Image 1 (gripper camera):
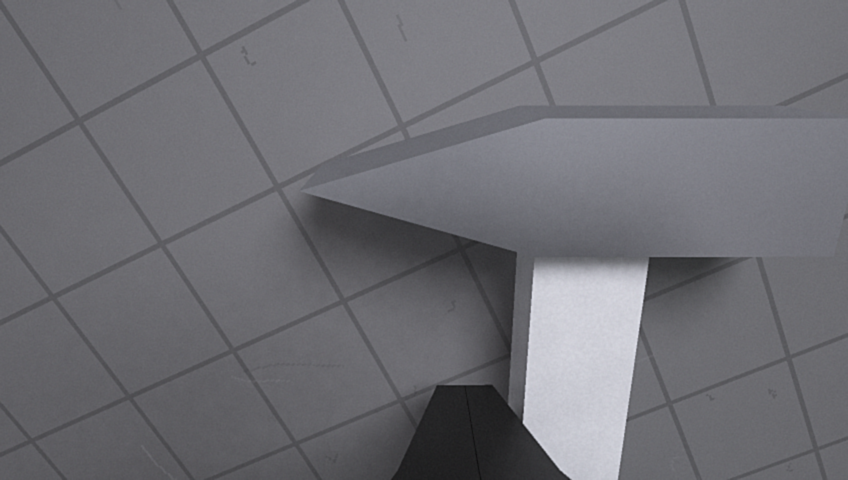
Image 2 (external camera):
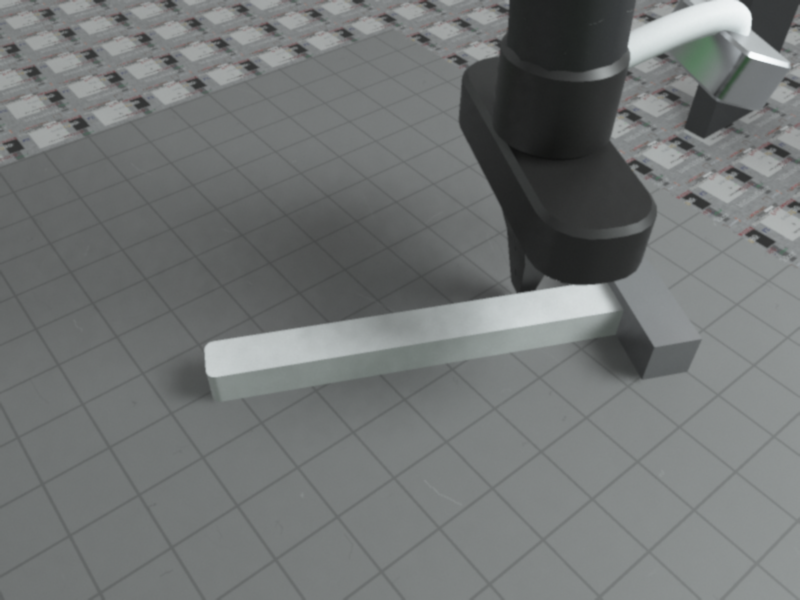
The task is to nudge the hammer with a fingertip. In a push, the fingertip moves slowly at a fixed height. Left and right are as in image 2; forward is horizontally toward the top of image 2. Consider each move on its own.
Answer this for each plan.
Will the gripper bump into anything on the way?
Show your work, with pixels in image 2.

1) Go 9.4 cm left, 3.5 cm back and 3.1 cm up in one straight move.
Path of the gripper's tip: (521, 290) to (340, 293)
Height above the table: 0.8 cm to 3.9 cm
Nothing is in the way.
Answer: No

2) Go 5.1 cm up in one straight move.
Path of the gripper's tip: (521, 290) to (534, 216)
Height above the table: 0.8 cm to 5.9 cm
Nothing is in the way.
Answer: No
